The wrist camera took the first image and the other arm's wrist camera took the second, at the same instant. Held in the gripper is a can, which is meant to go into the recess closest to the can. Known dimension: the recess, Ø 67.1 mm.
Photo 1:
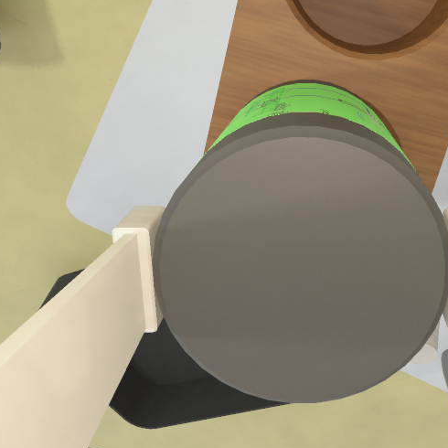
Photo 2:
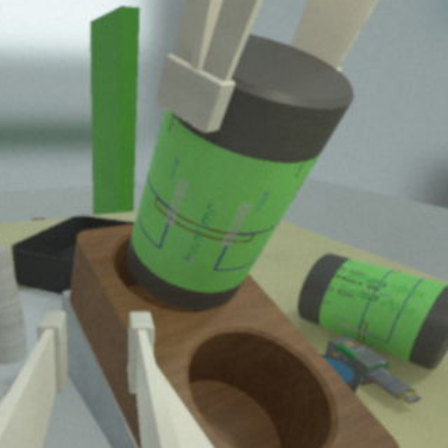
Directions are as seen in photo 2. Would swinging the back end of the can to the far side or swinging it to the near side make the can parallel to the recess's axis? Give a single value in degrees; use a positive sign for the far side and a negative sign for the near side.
+2.3

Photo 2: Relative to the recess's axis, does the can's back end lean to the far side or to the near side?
near side

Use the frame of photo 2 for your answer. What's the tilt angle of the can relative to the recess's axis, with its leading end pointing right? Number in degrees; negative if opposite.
-0.8

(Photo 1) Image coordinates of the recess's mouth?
(315, 175)

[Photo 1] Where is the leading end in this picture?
(307, 164)

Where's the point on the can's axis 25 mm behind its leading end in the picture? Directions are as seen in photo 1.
(307, 181)

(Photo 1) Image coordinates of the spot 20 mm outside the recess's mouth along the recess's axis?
(314, 191)

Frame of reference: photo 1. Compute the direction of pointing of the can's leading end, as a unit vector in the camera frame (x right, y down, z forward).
[-0.04, -0.27, 0.96]

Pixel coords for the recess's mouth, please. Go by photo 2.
(172, 266)

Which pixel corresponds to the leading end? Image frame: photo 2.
(182, 267)

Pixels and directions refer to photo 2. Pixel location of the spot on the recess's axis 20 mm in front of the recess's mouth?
(182, 238)

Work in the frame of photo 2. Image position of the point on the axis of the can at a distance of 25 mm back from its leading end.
(196, 233)

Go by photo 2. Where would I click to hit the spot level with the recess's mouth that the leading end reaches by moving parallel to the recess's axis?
(182, 269)

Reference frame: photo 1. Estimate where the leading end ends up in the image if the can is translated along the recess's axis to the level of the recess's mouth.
(307, 163)

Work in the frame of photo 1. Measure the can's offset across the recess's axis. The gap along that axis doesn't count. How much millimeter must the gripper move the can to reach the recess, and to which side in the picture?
3.5 mm to the right

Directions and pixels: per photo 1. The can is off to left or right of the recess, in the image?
Left
